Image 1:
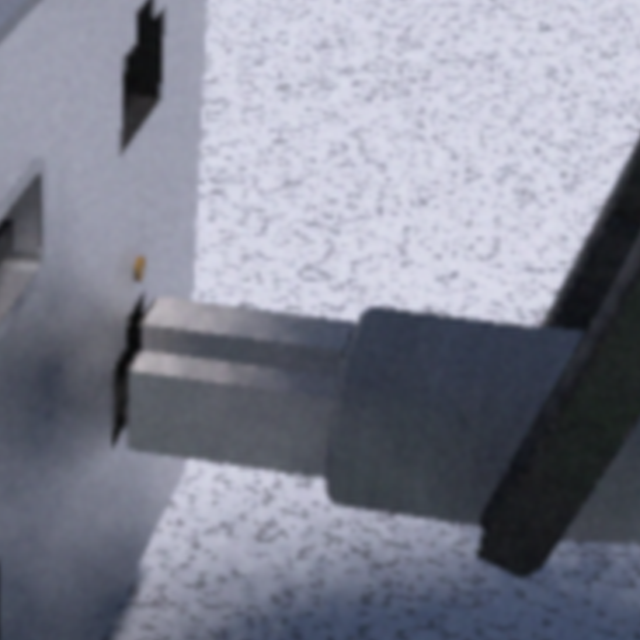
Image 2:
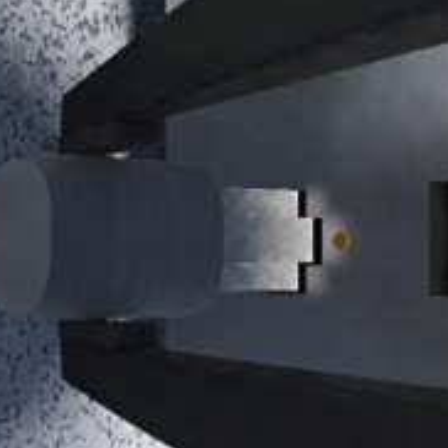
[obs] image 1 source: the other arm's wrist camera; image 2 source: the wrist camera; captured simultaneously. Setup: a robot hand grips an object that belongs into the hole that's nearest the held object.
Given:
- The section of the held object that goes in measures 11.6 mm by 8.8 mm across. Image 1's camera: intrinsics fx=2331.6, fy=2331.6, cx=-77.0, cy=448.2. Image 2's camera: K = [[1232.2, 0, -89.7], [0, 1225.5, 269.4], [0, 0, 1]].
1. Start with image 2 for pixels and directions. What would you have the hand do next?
It's lined up and straight, so slide it straight in.
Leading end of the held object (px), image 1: (146, 375)
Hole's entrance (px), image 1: (133, 372)
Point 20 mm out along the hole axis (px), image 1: (400, 409)
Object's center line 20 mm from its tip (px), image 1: (414, 412)
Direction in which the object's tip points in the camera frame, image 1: [-0.95, -0.14, 0.29]
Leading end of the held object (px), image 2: (276, 240)
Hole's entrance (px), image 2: (282, 242)
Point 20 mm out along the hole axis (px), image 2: (159, 240)
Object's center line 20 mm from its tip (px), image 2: (152, 238)
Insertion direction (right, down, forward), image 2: [0.84, 0.00, 0.54]
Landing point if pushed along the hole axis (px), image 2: (282, 241)
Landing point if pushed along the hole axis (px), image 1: (132, 373)
